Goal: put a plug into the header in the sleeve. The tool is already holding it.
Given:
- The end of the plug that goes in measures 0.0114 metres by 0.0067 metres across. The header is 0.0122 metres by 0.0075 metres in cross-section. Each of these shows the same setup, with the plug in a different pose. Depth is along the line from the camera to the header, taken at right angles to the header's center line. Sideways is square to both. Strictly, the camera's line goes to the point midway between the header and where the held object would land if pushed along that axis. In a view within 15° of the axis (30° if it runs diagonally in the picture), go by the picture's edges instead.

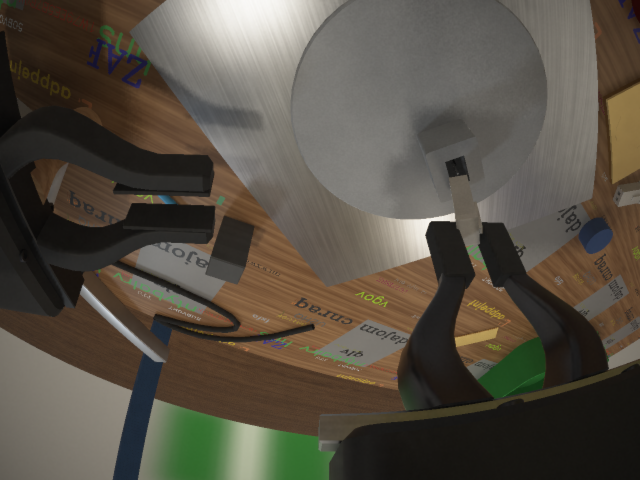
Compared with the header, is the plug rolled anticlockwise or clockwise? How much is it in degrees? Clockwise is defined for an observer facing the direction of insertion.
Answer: clockwise, 4°

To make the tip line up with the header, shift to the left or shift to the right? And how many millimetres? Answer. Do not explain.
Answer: right, 2 mm
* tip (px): (459,187)
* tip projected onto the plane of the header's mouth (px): (456,182)
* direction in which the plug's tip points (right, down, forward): [0.16, -0.73, 0.66]

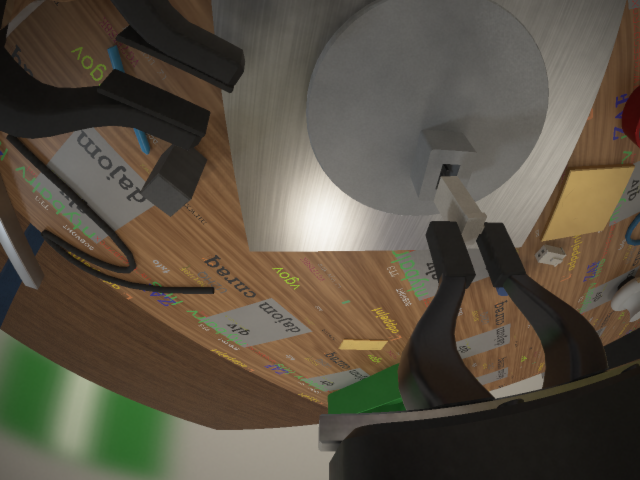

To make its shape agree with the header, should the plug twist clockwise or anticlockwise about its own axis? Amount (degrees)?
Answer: 0°

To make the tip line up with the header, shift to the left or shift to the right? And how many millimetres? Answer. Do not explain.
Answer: right, 3 mm
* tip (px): (444,188)
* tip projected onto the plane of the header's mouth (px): (438,175)
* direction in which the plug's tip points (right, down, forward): [-0.14, -0.71, 0.69]

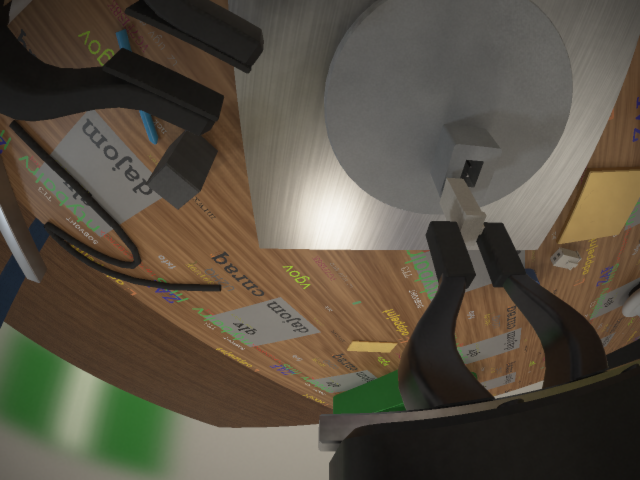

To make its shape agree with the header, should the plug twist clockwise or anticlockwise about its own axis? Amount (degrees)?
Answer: 0°

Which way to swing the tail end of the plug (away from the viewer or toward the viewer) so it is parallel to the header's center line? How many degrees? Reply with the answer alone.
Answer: away, 4°

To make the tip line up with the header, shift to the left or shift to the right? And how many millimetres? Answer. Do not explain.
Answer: right, 9 mm
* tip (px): (451,190)
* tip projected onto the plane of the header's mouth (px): (449,186)
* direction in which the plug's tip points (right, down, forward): [0.00, -0.67, 0.74]

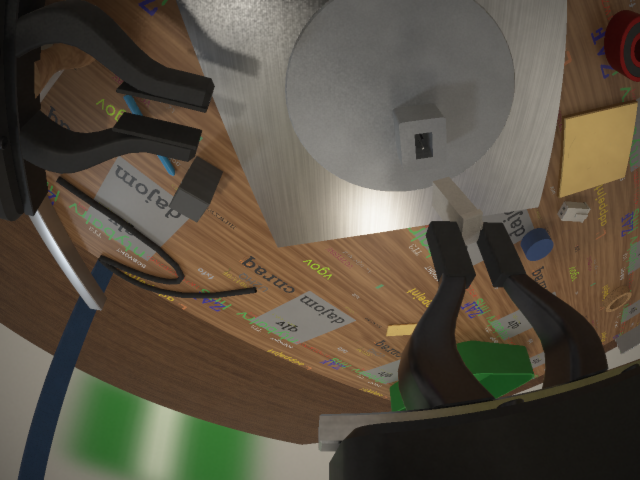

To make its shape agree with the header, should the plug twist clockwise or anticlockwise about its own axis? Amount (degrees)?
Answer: anticlockwise, 1°
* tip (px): (440,191)
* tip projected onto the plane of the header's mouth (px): (424,155)
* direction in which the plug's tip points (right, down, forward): [-0.21, -0.65, 0.73]

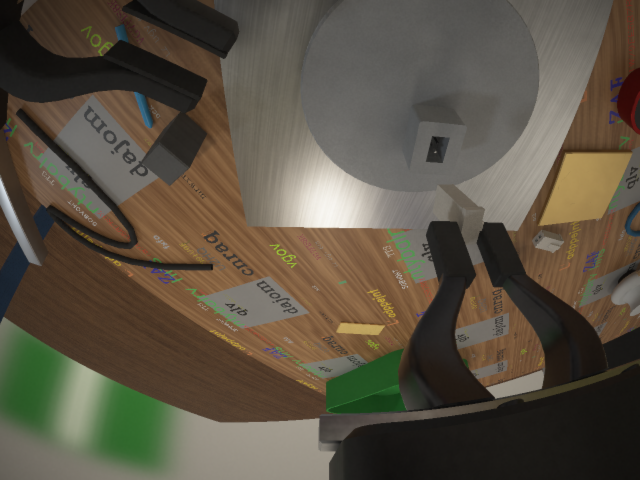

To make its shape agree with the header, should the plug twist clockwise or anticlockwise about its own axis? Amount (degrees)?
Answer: 0°

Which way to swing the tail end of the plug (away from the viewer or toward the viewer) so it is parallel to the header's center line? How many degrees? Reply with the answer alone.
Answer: away, 10°

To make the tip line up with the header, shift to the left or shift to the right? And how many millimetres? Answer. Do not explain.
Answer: right, 6 mm
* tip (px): (442,198)
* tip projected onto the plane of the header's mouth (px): (431,170)
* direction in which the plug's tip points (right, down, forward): [-0.13, -0.51, 0.85]

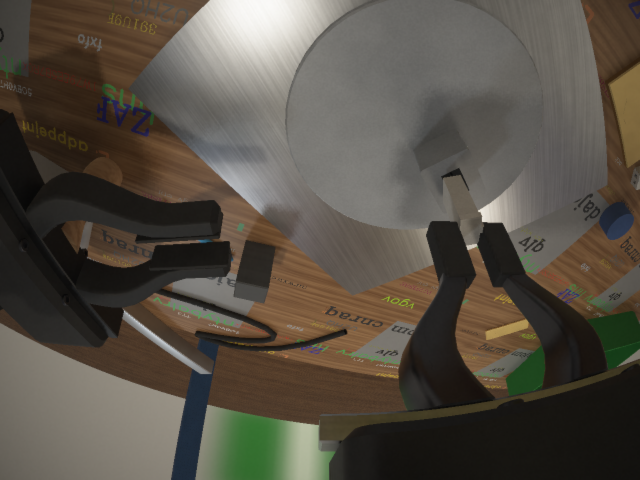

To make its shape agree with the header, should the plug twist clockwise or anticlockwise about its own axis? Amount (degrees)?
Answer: anticlockwise, 21°

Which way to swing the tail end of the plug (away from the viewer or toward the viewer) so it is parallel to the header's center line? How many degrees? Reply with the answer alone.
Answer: toward, 2°

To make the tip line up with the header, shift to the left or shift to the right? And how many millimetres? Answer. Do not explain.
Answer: right, 2 mm
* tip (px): (451,188)
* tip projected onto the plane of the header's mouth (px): (450,185)
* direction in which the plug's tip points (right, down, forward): [0.00, -0.72, 0.69]

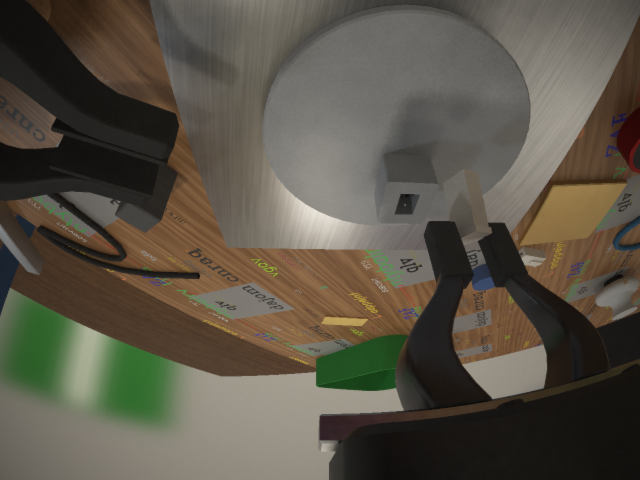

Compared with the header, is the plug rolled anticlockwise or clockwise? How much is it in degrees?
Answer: clockwise, 18°

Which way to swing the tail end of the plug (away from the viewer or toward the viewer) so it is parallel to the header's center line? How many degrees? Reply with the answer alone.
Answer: toward, 14°

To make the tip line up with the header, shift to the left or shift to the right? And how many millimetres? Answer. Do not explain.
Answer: left, 22 mm
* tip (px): (460,177)
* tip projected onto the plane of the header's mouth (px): (458,173)
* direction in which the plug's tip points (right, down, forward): [-0.01, -0.94, 0.34]

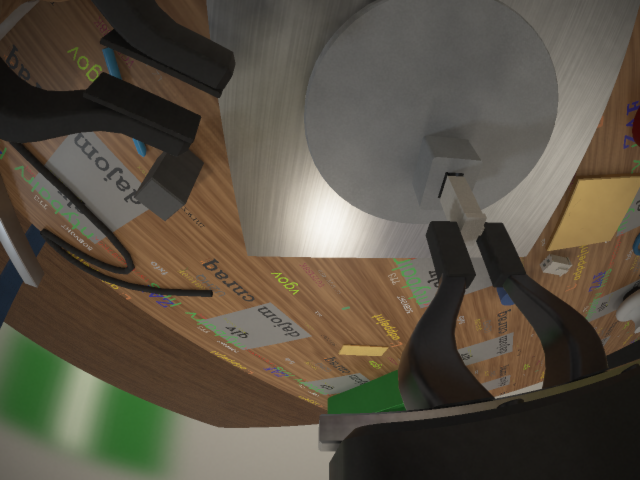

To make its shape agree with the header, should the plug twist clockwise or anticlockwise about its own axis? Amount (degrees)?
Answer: 0°

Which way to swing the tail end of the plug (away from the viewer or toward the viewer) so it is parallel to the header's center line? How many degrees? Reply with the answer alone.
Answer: 0°

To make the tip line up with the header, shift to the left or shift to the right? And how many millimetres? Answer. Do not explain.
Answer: 0 mm
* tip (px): (451,188)
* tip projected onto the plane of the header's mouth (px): (450,186)
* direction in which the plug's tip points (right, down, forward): [0.00, -0.72, 0.69]
